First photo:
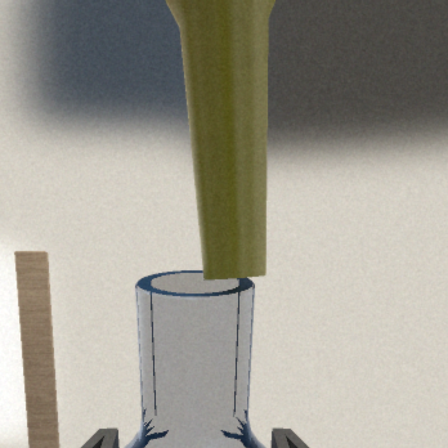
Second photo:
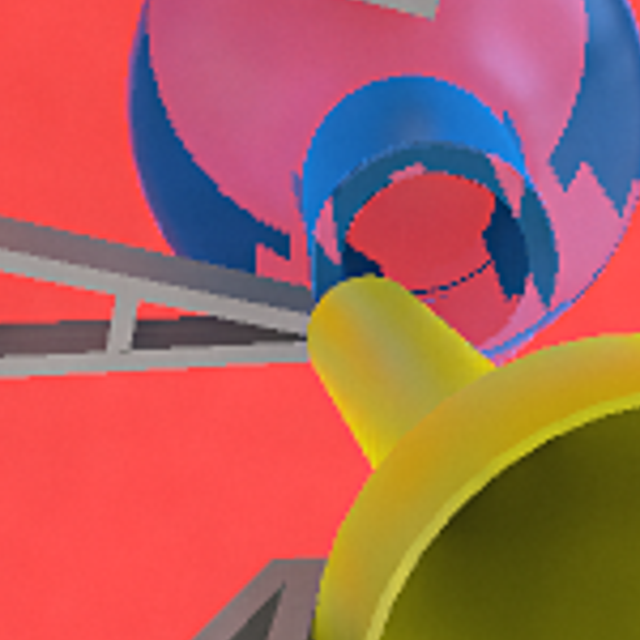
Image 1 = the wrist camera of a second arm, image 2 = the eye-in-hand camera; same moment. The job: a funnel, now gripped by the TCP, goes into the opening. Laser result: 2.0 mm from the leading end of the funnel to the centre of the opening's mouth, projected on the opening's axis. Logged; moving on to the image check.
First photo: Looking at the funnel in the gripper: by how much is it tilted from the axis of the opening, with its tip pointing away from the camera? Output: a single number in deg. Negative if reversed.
-11
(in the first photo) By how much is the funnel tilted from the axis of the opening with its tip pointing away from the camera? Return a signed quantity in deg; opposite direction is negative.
-11
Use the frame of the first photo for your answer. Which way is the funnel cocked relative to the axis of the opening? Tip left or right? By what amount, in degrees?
4° right
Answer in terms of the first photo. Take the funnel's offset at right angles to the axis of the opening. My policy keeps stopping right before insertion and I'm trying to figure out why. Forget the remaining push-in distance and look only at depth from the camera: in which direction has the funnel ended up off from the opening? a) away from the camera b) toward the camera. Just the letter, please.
b
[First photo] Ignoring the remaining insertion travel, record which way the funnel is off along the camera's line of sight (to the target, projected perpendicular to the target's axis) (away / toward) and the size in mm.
Toward, 4.7 mm
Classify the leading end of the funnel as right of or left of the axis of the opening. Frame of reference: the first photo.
Right
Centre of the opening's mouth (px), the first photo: (195, 282)
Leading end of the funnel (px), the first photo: (234, 277)
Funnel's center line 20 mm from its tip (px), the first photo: (229, 155)
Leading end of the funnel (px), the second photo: (367, 336)
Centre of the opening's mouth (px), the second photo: (435, 267)
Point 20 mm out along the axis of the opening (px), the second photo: (455, 338)
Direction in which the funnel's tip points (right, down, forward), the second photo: [-0.36, -0.45, 0.82]
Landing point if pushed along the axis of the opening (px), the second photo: (366, 329)
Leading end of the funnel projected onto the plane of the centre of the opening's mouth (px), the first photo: (234, 288)
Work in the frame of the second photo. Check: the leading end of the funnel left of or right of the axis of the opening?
Left
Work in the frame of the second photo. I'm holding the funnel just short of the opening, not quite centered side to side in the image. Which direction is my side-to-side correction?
Rightward.
